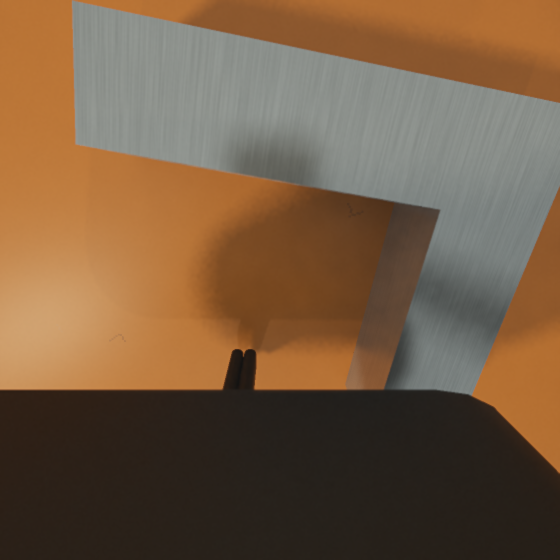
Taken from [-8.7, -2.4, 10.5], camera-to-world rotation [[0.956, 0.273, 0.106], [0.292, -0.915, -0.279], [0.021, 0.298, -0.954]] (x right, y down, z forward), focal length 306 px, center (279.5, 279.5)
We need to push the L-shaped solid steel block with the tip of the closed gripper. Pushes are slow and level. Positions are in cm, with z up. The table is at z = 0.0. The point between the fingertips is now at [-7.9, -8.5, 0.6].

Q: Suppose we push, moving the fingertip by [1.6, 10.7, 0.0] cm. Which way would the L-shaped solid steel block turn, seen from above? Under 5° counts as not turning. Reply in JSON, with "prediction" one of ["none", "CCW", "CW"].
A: {"prediction": "CW"}

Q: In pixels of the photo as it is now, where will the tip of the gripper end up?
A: [401, 45]

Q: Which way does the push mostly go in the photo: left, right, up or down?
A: up

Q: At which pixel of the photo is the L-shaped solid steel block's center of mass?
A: [365, 218]

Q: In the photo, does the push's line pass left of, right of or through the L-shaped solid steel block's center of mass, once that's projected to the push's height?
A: Left of it
